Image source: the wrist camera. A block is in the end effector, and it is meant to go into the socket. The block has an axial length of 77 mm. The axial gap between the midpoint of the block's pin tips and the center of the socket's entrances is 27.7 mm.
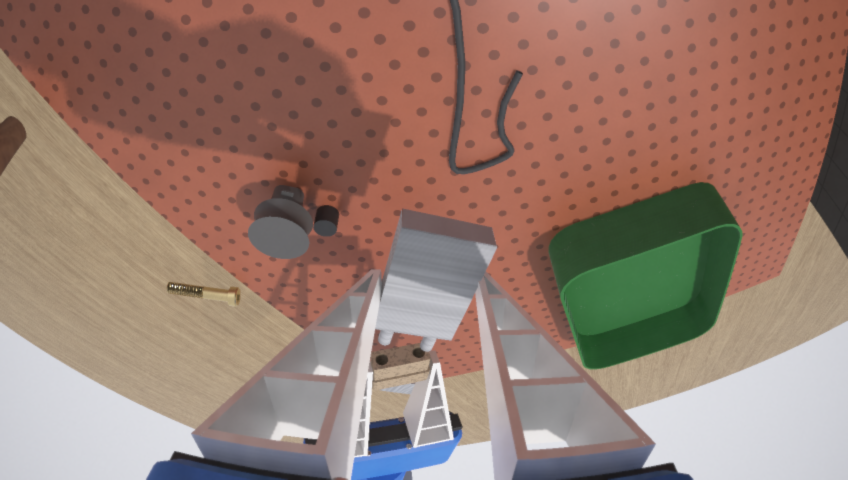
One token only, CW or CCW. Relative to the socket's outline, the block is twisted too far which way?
CW

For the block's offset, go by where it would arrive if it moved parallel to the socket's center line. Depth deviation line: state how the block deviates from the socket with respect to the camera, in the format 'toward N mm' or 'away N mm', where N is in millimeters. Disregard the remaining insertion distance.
toward 5.3 mm

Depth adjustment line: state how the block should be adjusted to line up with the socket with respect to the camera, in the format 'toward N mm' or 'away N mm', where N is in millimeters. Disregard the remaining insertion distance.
away 5.3 mm

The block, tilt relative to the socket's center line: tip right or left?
left

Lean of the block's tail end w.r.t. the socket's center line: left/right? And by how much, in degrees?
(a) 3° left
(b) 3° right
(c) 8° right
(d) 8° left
c

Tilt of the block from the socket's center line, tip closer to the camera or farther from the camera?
closer

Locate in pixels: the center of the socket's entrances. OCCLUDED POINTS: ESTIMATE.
[400, 355]

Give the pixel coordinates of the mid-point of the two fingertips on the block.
[428, 279]

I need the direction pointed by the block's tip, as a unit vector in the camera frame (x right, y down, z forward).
[-0.26, 0.76, 0.59]

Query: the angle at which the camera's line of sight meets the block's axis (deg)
39

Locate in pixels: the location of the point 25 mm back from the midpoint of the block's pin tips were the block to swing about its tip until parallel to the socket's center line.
[408, 321]

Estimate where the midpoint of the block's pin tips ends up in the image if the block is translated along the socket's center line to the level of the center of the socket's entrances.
[402, 364]

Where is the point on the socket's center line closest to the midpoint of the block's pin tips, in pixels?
[403, 334]
